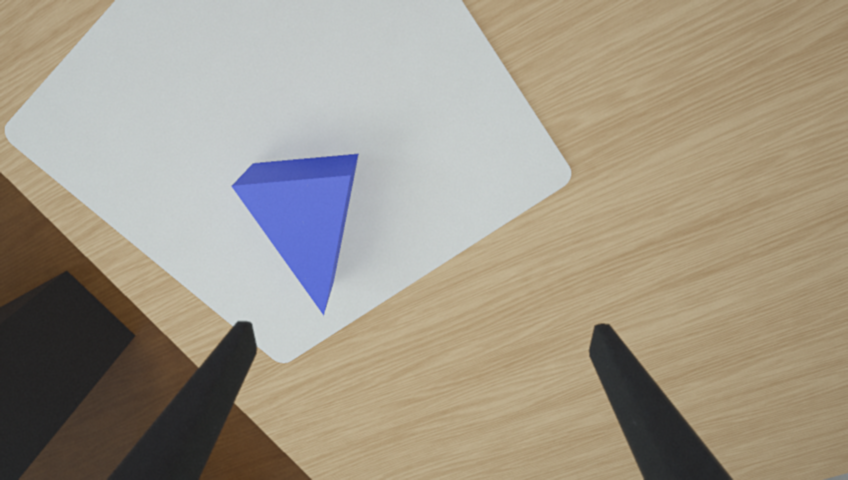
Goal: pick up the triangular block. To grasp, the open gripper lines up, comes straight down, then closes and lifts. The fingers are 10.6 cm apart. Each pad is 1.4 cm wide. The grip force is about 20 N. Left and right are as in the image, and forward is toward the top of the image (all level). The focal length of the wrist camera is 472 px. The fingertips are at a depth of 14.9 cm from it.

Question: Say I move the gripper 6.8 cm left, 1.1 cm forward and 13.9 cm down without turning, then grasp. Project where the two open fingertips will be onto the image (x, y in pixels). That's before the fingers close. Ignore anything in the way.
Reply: (209, 156) and (397, 157)

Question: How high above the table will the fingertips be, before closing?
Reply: 1.3 cm

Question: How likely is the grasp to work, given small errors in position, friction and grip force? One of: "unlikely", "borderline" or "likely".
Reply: borderline

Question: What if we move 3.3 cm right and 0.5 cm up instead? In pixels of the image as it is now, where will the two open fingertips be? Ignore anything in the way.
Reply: (359, 345) and (704, 348)

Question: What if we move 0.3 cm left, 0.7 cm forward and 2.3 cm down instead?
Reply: (264, 276) and (566, 278)

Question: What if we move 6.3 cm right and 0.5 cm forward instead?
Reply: (454, 322) and (796, 325)

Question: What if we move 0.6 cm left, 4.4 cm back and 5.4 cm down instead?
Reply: (295, 331) and (524, 333)

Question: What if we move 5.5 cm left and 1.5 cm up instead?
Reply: (49, 368) and (417, 371)

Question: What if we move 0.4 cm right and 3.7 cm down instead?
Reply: (297, 272) and (573, 274)
